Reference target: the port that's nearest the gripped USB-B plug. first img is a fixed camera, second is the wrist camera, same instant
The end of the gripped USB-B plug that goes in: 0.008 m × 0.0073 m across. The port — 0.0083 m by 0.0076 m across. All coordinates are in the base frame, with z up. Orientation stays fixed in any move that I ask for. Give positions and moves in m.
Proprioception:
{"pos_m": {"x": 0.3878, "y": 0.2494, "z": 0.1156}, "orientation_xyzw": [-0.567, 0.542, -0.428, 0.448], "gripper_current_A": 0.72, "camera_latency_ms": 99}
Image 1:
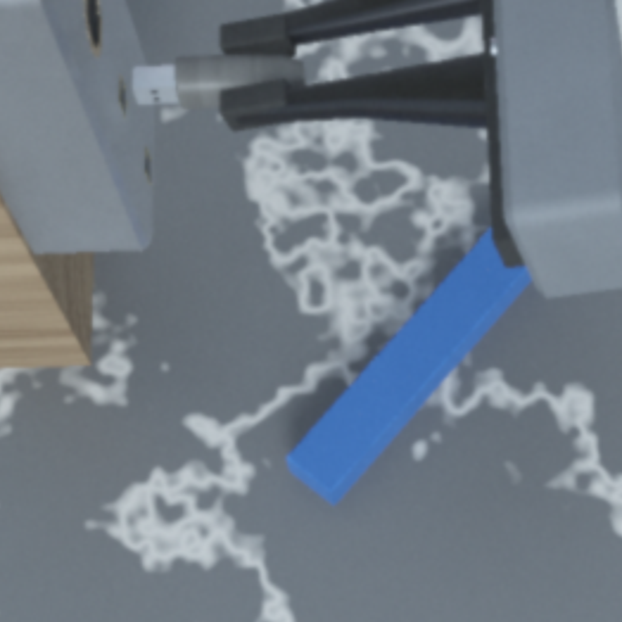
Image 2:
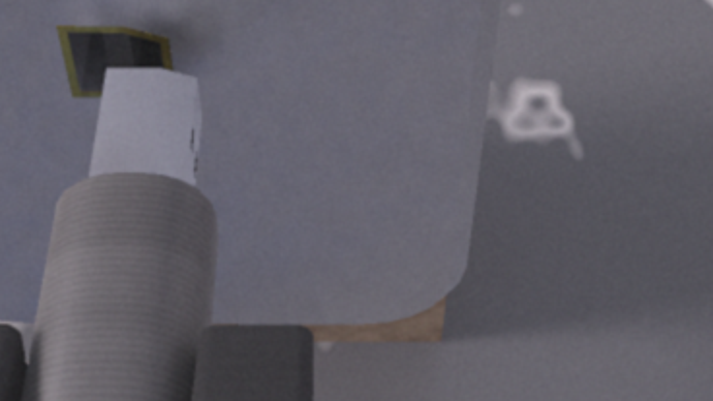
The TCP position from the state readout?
{"x": 0.3878, "y": 0.2494, "z": 0.1156}
